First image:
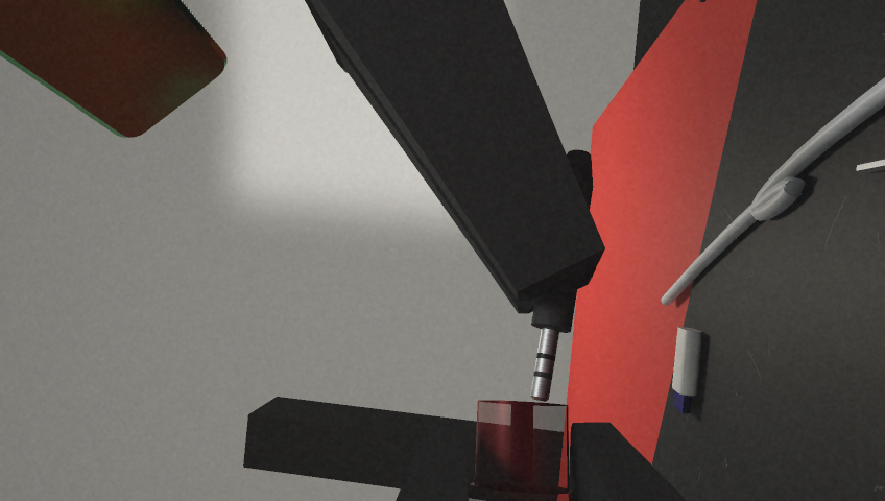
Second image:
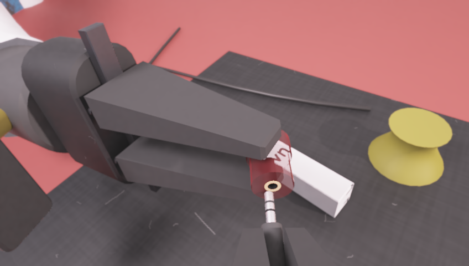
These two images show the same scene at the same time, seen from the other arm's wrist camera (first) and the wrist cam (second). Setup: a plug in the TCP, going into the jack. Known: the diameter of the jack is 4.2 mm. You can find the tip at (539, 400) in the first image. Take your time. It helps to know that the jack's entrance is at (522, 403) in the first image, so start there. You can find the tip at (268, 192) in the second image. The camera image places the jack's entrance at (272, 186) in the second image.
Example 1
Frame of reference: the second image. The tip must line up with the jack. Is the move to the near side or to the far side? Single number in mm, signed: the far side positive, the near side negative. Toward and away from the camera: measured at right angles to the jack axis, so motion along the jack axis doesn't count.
-3

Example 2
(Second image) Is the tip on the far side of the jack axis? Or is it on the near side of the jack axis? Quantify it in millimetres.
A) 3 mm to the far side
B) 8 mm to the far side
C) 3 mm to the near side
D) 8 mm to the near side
A

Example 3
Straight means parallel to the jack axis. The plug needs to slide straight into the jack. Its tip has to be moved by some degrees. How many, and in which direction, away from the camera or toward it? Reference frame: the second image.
9 degrees, away from the camera.

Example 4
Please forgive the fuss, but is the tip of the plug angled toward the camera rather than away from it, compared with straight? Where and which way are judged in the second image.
Yes

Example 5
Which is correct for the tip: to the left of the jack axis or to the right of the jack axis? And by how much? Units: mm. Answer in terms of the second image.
left, 2 mm

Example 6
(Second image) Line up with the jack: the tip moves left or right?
right

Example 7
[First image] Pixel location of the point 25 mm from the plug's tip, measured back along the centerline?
(559, 274)

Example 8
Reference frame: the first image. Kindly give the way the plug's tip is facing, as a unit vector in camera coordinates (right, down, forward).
[-0.21, 0.94, -0.26]

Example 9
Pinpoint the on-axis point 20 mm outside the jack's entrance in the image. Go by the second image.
(278, 232)

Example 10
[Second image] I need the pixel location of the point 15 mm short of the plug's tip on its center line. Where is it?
(271, 228)

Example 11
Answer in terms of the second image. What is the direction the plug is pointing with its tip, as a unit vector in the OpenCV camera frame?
[0.00, -0.77, 0.63]

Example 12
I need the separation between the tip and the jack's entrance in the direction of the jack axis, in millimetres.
1 mm

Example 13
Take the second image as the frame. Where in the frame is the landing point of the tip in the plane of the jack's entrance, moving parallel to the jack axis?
(268, 191)

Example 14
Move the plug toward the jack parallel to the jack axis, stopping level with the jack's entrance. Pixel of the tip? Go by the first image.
(538, 403)
